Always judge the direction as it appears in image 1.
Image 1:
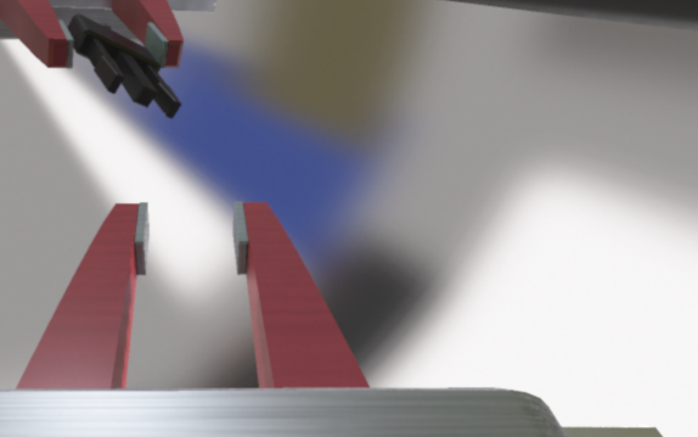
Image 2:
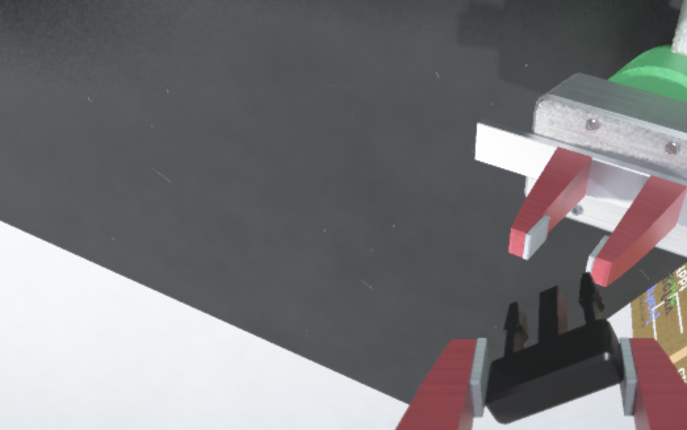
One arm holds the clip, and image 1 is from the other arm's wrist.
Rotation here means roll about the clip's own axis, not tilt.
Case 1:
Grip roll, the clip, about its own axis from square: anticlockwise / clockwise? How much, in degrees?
Clockwise, 25°
